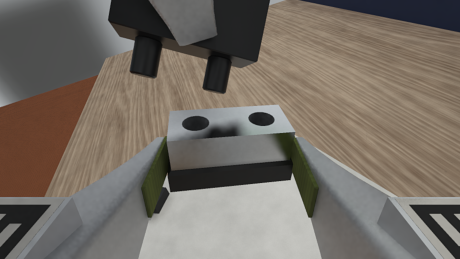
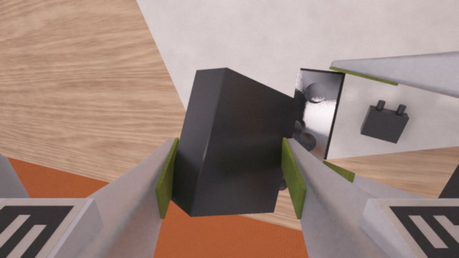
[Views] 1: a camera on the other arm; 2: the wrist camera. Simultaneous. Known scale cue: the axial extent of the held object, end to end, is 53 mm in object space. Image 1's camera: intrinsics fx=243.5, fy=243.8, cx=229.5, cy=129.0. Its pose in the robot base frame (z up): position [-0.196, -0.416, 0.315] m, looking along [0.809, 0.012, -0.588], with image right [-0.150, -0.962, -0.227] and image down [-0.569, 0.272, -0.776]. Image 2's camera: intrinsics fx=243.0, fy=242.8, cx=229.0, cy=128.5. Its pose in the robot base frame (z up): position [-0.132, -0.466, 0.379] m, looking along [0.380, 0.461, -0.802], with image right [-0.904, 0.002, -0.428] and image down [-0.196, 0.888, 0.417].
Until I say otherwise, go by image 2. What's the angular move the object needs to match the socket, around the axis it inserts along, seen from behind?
3 degrees clockwise

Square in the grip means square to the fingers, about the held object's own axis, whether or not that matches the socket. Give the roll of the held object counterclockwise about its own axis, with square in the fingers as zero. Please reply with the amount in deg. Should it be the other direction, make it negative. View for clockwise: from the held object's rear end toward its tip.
-21

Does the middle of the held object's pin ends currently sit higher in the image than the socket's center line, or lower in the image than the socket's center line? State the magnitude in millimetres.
Lower, 16 mm

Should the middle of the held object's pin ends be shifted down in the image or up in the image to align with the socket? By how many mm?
Up, 16 mm

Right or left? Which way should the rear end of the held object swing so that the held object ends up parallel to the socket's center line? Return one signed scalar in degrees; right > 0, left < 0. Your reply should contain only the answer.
+26

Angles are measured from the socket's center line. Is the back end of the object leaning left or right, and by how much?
Left, 26°

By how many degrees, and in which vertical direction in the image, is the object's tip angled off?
18° down
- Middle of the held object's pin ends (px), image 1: (179, 84)
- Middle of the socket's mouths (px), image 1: (229, 120)
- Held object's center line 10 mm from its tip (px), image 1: (185, 55)
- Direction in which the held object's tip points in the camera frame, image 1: [-0.20, 0.98, 0.07]
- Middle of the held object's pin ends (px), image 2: (288, 155)
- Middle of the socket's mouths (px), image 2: (310, 118)
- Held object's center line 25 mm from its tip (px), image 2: (251, 148)
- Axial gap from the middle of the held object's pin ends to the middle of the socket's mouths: 13 mm
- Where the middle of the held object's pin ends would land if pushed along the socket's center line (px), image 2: (293, 148)
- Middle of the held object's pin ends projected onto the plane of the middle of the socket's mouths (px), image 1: (183, 115)

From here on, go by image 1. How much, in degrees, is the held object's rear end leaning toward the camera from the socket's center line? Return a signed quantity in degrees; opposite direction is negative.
-30

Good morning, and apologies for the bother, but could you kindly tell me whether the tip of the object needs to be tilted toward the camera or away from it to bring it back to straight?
Away
